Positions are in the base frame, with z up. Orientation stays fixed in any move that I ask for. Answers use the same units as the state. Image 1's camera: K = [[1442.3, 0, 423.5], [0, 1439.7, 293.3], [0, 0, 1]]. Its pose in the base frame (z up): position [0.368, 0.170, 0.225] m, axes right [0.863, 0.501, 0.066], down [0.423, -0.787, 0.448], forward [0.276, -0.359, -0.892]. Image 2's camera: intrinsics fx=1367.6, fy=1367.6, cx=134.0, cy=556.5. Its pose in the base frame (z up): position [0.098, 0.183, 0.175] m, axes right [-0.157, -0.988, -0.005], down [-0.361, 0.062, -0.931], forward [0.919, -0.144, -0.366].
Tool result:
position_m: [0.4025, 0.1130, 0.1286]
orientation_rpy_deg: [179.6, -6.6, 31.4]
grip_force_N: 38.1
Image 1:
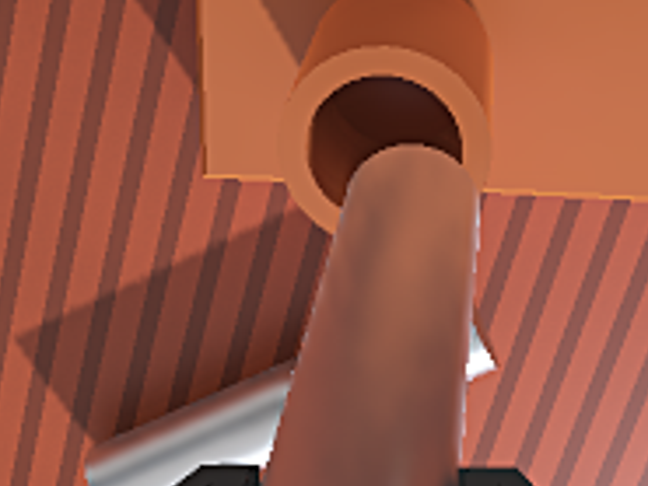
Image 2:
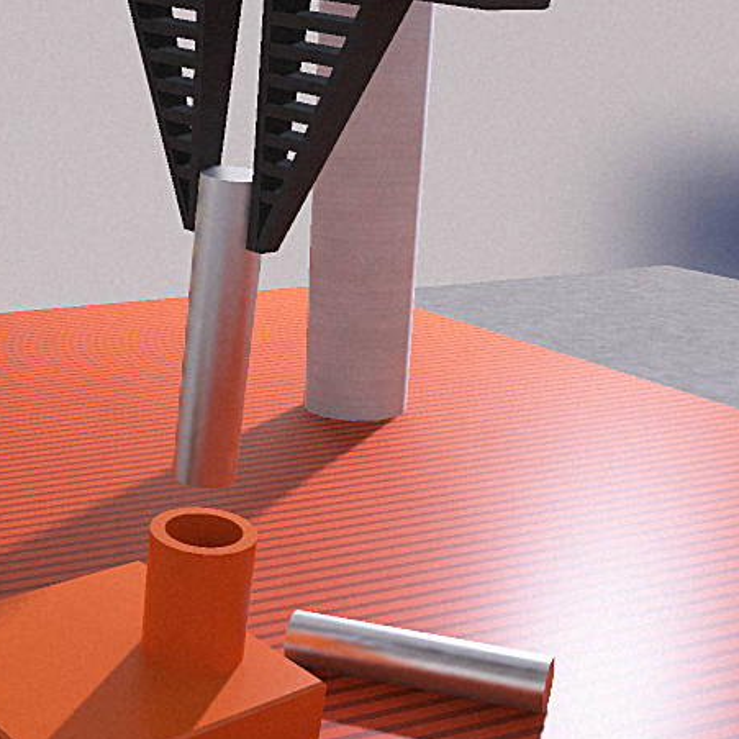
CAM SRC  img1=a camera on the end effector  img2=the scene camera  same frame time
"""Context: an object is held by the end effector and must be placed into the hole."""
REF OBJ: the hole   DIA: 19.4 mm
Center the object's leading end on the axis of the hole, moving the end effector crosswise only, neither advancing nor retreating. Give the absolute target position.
[0.3978, 0.1128, 0.1281]
